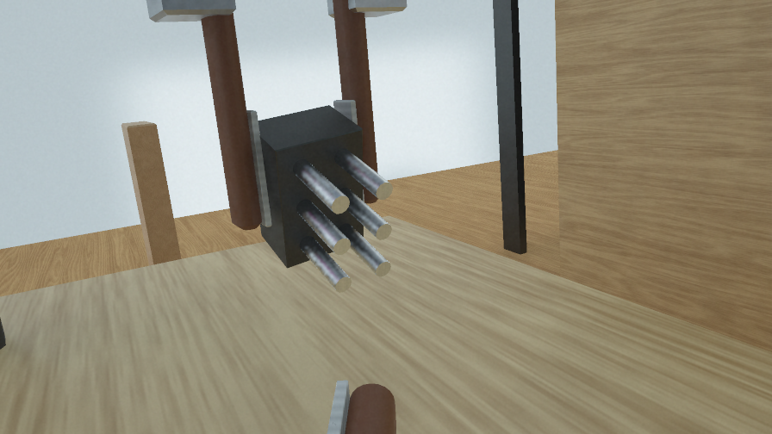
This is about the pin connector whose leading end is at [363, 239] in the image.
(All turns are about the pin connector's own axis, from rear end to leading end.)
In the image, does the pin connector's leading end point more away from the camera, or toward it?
Toward
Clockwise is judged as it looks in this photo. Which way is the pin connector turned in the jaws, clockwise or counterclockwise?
Counterclockwise
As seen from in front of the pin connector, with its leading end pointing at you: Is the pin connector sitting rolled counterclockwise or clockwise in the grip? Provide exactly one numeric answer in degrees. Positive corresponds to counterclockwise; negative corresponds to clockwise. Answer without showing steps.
6
